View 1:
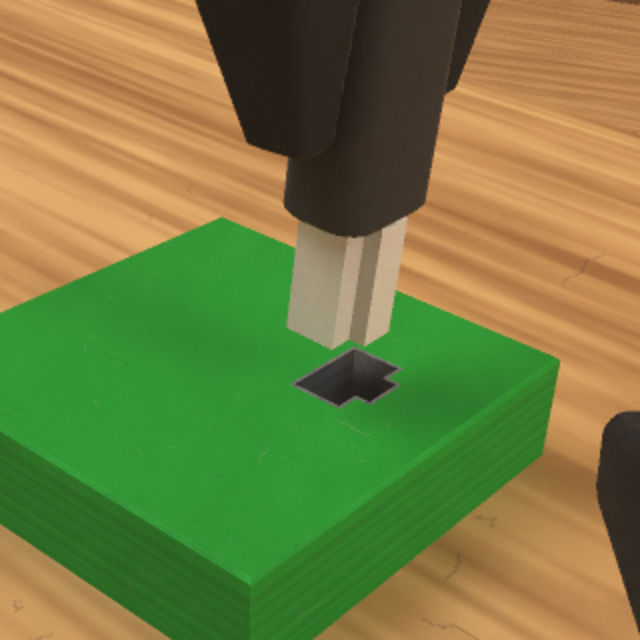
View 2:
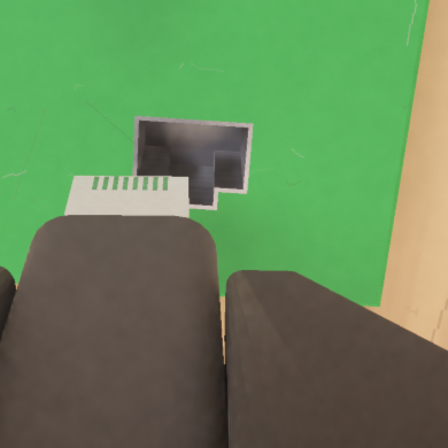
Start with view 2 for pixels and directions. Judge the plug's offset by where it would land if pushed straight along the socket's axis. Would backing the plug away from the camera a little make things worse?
Yes
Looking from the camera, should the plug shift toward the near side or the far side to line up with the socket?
Near side
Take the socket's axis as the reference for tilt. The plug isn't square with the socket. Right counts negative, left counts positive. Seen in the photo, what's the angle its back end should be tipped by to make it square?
2.2°
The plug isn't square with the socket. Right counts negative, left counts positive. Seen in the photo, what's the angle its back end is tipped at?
-2.2°
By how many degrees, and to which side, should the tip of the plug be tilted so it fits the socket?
2.2° to the right
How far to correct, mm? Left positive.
-5.5 mm
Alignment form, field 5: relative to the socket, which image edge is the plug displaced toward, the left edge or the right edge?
Left edge
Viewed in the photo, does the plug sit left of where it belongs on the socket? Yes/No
Yes
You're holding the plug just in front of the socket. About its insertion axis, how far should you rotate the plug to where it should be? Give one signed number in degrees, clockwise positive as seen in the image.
+2.8°
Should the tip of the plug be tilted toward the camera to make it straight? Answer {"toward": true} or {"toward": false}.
{"toward": false}
